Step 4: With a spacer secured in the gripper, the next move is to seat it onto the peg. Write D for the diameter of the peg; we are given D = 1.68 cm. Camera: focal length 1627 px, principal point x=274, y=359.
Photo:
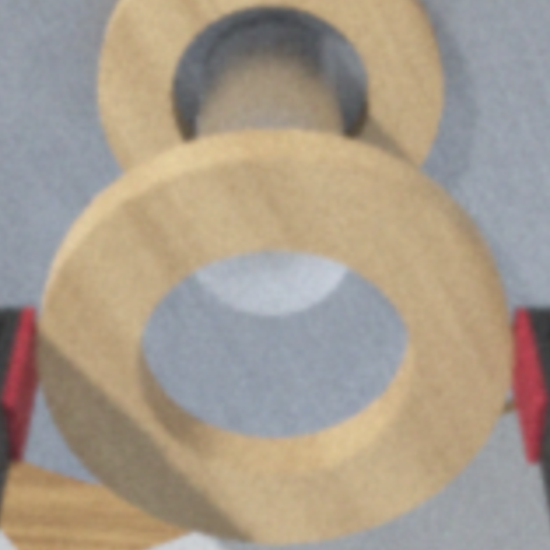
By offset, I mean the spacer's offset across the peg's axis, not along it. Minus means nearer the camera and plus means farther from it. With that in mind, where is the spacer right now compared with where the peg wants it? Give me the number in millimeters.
-5.6 mm
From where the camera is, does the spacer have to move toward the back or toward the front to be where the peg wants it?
back
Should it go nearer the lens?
No
